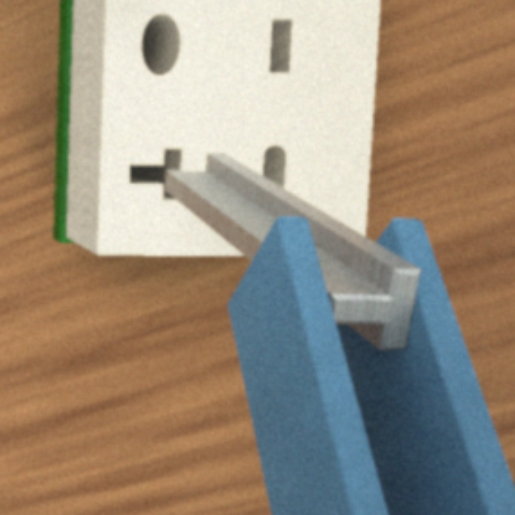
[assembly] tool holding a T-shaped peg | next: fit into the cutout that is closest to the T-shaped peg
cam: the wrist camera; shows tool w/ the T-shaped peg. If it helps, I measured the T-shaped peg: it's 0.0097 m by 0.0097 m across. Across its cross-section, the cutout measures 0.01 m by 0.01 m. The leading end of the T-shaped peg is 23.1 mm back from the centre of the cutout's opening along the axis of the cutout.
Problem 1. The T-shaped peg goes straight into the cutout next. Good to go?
Not yet. Tilt the T-shaped peg's rear end 9.5° up in the image and 2.3° closer to the camera, pivoting on its tip. Then guide it straight in.

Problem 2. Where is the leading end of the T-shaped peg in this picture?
[192, 180]

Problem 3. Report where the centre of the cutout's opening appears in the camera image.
[155, 174]

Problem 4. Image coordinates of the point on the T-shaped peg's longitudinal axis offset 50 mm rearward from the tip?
[315, 269]

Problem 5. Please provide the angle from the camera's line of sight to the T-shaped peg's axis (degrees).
22.0°

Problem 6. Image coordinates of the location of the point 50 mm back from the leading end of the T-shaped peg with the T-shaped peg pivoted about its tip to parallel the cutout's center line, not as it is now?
[317, 202]

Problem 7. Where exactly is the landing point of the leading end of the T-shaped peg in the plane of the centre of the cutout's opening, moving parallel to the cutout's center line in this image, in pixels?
[155, 173]
